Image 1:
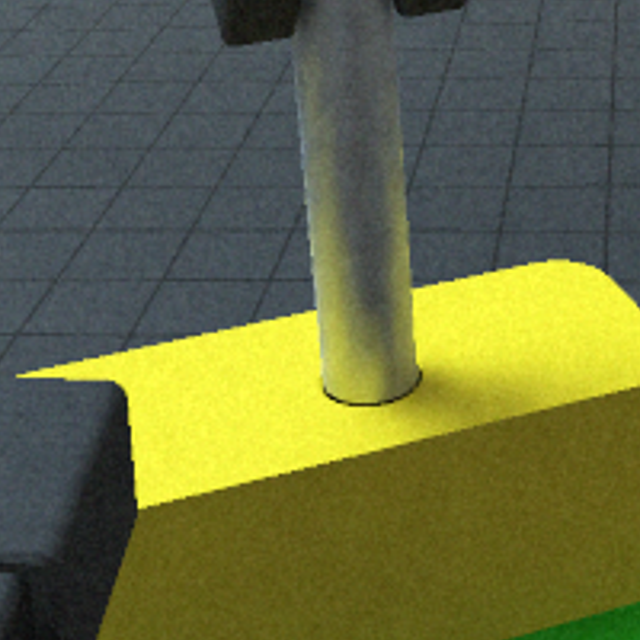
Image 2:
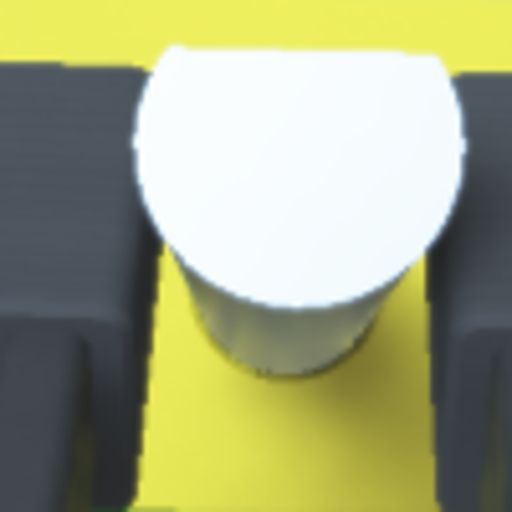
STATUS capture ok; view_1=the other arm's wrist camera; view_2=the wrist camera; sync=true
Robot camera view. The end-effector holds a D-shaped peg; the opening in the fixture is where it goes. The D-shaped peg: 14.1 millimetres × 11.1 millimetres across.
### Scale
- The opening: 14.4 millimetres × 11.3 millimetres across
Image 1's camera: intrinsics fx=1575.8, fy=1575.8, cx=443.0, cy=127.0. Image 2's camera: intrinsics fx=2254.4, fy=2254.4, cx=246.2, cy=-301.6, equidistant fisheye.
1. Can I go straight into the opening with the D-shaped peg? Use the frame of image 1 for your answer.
Yes. It's lined up and straight, so guide it straight in.
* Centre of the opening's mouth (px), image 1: x=370, y=378
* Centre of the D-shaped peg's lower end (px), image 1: x=370, y=377
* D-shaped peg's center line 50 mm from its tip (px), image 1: x=345, y=62
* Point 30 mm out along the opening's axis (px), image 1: x=354, y=196
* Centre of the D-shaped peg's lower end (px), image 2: x=285, y=285
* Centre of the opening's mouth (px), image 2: x=285, y=284
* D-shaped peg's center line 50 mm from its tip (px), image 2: x=292, y=220
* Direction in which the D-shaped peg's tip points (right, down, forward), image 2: [0.01, 0.33, 0.94]
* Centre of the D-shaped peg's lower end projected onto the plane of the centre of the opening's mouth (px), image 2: x=285, y=285
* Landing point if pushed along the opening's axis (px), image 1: x=370, y=378
